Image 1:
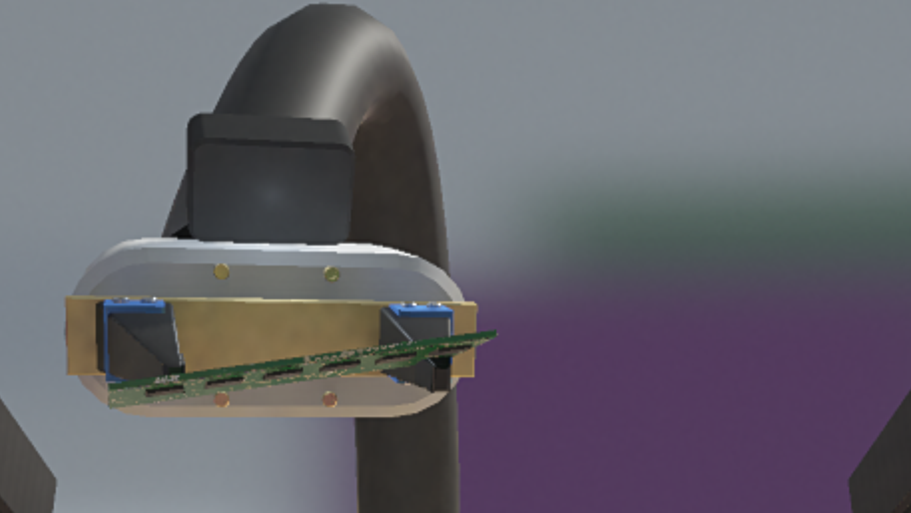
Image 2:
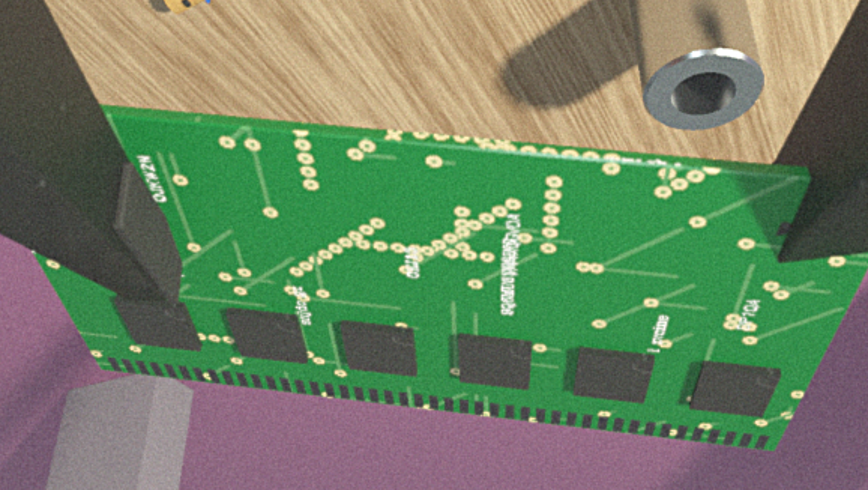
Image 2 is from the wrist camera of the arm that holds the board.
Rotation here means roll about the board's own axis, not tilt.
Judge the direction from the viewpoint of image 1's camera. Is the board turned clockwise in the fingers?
No
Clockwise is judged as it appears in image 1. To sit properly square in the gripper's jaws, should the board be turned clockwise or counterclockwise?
Clockwise
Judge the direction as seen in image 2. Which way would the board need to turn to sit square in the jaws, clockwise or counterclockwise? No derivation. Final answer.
Counterclockwise
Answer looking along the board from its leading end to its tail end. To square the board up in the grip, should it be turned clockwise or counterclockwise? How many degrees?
8.5 degrees clockwise
